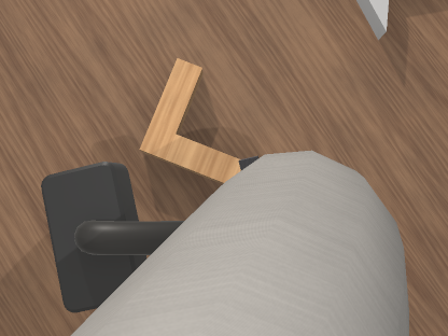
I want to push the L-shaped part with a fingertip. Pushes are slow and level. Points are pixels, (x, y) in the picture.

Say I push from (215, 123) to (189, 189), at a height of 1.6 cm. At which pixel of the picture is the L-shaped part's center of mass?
(190, 135)

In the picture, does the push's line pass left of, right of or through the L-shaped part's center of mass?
Right of it

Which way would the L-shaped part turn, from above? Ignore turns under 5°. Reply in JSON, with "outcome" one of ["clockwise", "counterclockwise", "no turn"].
{"outcome": "clockwise"}
